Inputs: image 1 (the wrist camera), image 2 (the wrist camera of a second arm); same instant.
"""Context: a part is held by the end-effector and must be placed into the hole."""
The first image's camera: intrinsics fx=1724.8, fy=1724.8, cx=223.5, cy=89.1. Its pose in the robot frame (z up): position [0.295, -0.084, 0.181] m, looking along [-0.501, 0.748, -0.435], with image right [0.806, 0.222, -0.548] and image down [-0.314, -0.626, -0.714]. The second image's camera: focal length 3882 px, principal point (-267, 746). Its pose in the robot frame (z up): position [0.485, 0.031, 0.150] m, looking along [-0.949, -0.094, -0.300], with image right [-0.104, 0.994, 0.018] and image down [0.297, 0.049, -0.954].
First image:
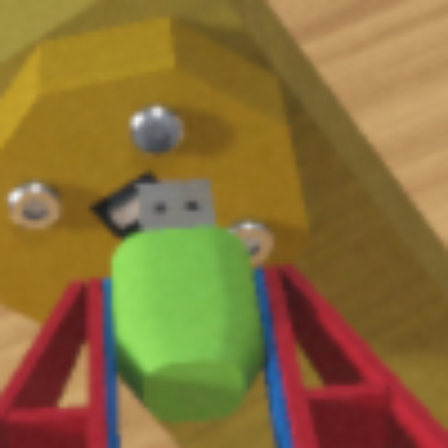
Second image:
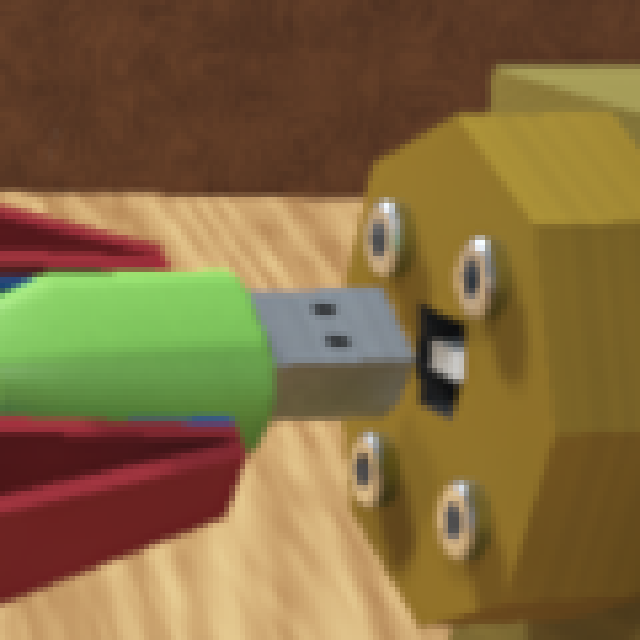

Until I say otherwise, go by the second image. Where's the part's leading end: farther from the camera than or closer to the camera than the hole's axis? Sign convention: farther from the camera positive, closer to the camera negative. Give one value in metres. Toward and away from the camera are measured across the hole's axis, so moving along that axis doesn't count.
-0.0062
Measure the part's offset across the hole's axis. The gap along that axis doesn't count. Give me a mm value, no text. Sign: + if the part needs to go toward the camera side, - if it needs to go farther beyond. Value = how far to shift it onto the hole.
-6.2
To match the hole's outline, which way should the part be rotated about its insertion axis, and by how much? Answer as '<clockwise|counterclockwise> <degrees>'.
counterclockwise 31.5
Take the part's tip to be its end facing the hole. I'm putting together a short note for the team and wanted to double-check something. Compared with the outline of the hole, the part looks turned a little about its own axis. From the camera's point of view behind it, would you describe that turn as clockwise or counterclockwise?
Clockwise
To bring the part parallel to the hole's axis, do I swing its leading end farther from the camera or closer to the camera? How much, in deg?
0.0°
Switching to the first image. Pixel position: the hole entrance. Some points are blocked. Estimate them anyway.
(138, 211)
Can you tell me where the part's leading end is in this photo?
(174, 208)
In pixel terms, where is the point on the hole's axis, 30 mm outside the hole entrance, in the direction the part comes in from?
(149, 369)
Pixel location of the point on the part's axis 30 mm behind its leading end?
(192, 373)
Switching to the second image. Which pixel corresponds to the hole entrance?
(439, 362)
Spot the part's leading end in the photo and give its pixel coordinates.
(387, 358)
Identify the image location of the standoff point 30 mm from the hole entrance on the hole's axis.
(78, 376)
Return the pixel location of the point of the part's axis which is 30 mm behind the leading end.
(15, 372)
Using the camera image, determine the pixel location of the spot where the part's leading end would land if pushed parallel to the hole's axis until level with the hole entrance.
(474, 354)
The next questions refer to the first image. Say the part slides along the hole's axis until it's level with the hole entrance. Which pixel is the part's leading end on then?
(171, 175)
